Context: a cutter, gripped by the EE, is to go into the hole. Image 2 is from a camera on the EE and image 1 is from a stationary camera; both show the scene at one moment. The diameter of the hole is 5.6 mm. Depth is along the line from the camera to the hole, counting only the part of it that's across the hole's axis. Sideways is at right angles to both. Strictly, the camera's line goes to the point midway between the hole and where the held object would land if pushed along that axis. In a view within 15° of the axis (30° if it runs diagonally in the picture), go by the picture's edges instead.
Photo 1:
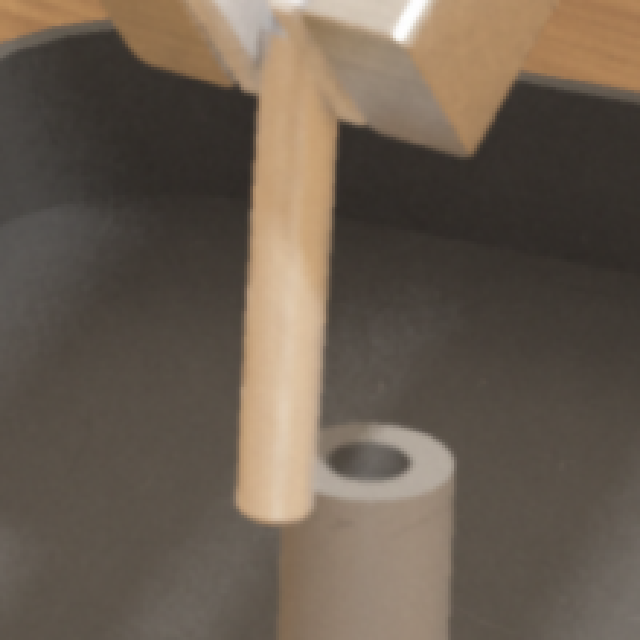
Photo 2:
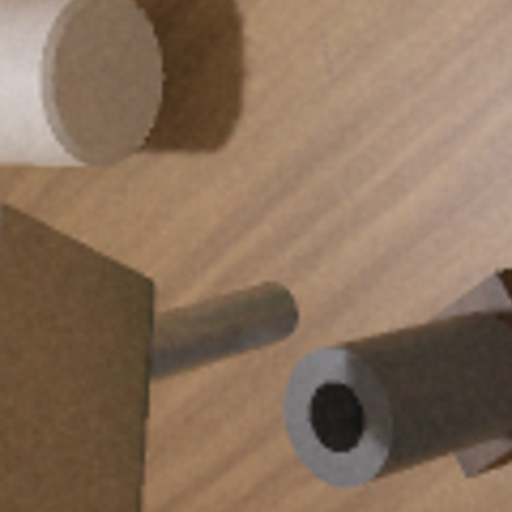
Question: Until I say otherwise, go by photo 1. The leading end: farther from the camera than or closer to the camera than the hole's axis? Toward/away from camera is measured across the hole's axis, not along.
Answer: Closer
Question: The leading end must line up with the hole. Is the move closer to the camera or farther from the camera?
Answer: Farther
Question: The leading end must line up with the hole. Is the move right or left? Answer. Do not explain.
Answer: Right
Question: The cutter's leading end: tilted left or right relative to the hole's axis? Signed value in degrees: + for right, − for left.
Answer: -2
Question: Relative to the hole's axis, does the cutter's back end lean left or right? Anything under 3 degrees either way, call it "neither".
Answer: neither
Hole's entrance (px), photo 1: (368, 461)
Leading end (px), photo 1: (274, 511)
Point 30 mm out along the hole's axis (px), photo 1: (381, 31)
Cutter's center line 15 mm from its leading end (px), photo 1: (287, 291)
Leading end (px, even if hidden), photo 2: (277, 310)
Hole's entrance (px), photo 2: (336, 416)
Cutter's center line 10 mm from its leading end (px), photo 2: (202, 333)
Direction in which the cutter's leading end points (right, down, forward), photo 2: [0.60, 0.04, 0.80]
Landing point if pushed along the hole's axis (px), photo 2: (279, 310)
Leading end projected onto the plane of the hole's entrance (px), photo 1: (274, 515)
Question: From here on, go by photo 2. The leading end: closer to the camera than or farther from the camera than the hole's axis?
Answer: Farther
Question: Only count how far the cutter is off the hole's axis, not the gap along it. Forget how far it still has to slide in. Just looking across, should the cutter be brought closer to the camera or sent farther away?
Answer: closer
